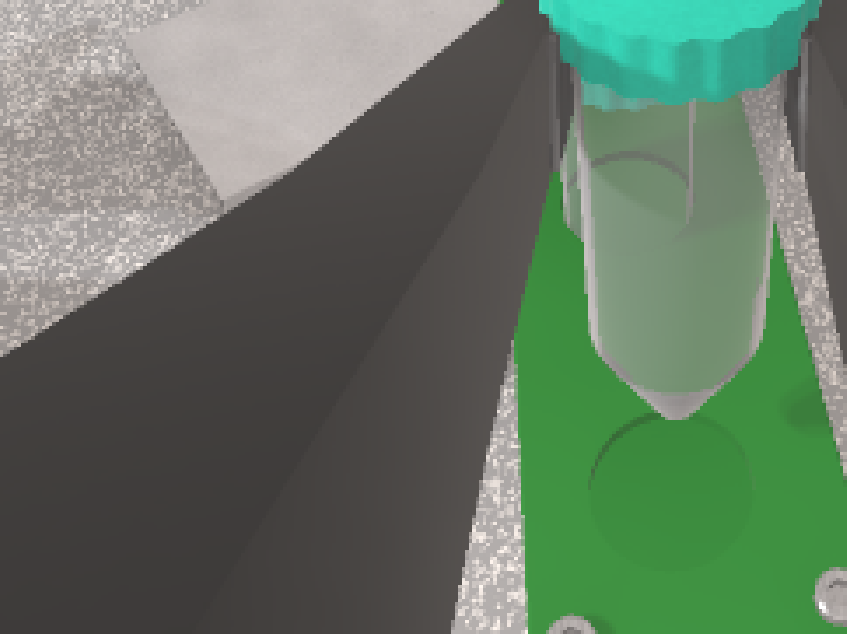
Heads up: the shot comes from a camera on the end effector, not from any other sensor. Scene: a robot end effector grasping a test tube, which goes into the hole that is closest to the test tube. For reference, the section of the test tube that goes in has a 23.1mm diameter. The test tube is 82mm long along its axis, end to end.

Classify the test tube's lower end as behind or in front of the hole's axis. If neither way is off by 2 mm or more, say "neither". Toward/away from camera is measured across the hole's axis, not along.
Behind
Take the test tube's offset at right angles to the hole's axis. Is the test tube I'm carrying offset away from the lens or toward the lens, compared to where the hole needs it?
It's offset away from the lens.
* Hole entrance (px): x=672, y=486
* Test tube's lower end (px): x=676, y=401
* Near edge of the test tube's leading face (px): x=676, y=420
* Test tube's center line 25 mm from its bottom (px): x=677, y=294
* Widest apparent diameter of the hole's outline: 165 px
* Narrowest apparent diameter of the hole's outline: 161 px
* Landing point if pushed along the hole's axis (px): x=675, y=451
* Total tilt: 0°
